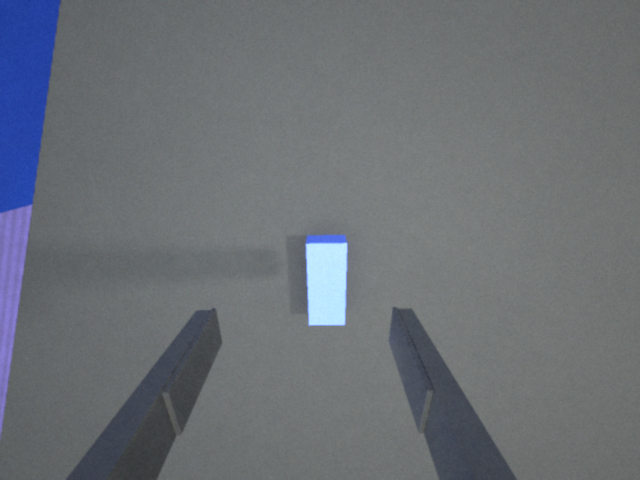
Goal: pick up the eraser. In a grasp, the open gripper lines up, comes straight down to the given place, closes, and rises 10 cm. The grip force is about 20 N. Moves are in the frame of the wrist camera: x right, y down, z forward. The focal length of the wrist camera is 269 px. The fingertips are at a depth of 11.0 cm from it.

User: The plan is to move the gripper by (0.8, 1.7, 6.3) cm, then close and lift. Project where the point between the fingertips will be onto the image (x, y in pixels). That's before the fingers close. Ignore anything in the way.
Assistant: (322, 319)

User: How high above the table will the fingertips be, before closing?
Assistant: 0.5 cm

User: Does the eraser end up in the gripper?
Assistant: Yes
